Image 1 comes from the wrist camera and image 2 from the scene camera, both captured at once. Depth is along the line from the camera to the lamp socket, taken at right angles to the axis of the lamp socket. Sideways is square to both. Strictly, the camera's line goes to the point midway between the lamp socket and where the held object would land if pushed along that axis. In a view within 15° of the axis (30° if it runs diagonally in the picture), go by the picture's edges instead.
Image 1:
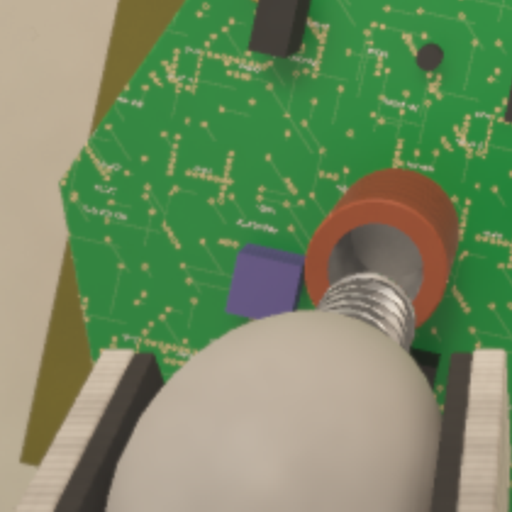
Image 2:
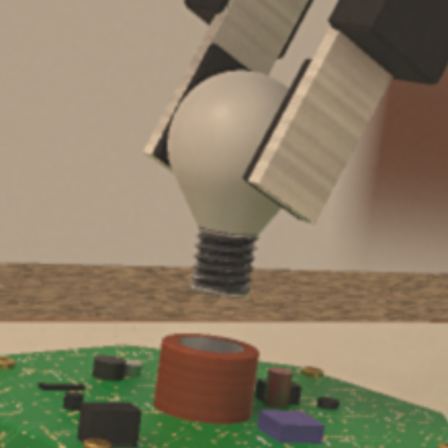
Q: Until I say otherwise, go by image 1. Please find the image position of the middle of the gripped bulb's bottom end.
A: (367, 319)

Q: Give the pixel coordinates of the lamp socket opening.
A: (375, 270)

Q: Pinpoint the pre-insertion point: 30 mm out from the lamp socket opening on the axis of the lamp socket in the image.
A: (315, 387)

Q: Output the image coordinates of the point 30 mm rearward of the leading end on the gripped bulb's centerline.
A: (295, 473)

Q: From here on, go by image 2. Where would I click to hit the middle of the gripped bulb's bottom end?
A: (219, 291)

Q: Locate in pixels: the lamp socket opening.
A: (210, 344)

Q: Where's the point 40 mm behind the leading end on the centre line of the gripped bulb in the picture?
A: (246, 108)

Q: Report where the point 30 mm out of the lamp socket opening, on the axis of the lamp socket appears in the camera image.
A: (229, 209)

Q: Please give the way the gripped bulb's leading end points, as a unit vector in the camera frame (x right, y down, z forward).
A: [-0.13, 0.96, 0.23]

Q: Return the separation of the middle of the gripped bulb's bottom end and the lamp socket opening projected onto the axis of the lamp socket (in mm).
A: 11.7 mm

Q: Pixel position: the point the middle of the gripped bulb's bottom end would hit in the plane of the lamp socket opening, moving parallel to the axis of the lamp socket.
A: (212, 342)

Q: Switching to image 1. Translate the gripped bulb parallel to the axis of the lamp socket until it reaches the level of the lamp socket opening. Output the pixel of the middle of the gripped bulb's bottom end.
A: (385, 280)

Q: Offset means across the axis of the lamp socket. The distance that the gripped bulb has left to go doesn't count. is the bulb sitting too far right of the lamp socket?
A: yes

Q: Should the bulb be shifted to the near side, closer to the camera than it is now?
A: Yes

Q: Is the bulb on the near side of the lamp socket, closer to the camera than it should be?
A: No
